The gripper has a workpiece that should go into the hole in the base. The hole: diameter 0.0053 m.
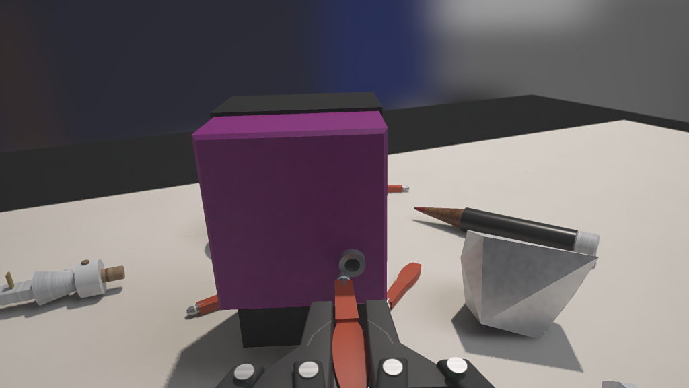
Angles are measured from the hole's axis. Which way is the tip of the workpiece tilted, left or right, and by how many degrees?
Left, 2 degrees

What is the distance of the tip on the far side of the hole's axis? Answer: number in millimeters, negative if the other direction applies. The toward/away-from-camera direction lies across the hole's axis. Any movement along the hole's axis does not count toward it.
3.2

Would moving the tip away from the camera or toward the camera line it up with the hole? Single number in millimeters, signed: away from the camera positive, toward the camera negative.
-3.2

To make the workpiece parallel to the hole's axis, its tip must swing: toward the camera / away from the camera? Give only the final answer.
away

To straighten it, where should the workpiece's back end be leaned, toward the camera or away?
It should be leaned toward the camera.

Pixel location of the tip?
(342, 275)

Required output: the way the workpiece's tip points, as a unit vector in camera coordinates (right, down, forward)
[-0.07, -0.43, 0.90]

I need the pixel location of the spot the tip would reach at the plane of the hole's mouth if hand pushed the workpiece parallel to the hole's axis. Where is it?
(342, 274)

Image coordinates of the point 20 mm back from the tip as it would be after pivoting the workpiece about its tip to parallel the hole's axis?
(344, 310)
